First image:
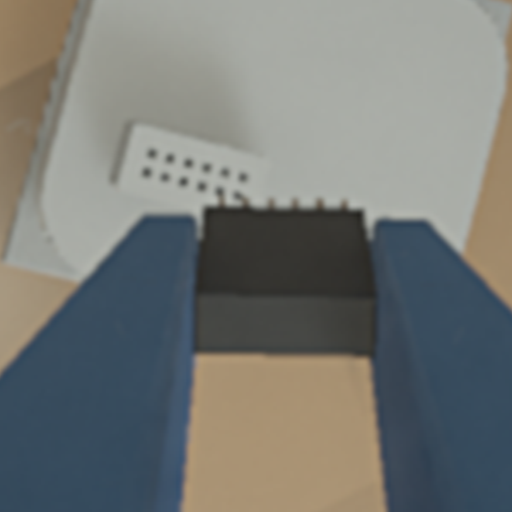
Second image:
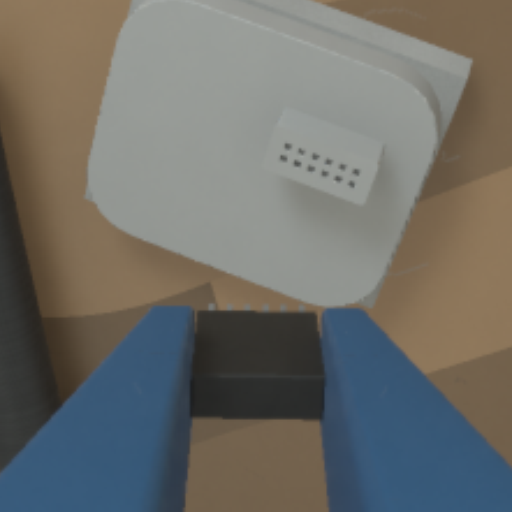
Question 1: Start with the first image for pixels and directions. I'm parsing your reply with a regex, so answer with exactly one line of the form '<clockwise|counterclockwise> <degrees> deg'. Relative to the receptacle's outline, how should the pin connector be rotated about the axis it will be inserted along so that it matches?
clockwise 16 deg
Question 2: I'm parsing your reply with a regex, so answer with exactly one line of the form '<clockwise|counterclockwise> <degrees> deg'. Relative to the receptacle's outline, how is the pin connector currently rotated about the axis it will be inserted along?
counterclockwise 16 deg
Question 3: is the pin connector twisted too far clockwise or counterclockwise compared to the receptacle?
counterclockwise
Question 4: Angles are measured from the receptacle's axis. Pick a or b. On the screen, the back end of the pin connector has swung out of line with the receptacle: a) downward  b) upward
a
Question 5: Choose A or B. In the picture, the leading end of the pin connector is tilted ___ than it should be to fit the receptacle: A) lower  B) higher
B
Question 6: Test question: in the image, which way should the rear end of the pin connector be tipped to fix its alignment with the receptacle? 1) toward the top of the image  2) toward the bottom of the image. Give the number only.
1
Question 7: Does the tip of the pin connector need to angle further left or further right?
Further left
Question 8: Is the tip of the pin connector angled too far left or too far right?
Too far right
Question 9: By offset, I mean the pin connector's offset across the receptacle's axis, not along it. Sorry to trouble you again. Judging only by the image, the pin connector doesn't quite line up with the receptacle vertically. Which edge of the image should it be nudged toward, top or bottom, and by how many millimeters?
Bottom, 1 mm
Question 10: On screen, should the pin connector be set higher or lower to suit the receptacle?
lower
